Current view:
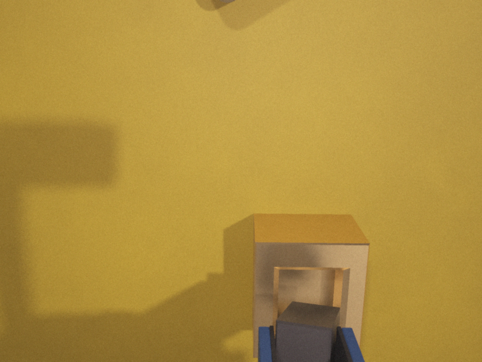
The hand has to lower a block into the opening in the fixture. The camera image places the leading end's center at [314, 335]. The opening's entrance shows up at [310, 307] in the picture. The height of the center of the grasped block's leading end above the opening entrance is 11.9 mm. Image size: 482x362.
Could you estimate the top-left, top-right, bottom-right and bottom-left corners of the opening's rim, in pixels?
[279, 271], [344, 272], [339, 341], [277, 340]
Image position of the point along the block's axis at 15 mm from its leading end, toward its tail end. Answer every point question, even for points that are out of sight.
[307, 349]
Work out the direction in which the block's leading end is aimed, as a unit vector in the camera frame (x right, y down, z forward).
[0.30, 0.02, 0.95]
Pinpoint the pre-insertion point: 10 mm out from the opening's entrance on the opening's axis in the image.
[313, 322]
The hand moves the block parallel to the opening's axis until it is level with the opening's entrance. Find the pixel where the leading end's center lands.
[310, 316]
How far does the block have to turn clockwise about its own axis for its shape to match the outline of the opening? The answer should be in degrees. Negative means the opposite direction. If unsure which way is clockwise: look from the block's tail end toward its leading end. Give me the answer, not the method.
0
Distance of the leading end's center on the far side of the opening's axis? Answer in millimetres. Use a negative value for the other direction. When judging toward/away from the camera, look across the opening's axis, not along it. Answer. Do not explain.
3.9
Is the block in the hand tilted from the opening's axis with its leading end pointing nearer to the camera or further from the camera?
Further
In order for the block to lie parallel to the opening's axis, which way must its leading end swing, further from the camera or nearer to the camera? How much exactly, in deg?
21° nearer
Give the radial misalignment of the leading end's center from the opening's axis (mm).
4.0
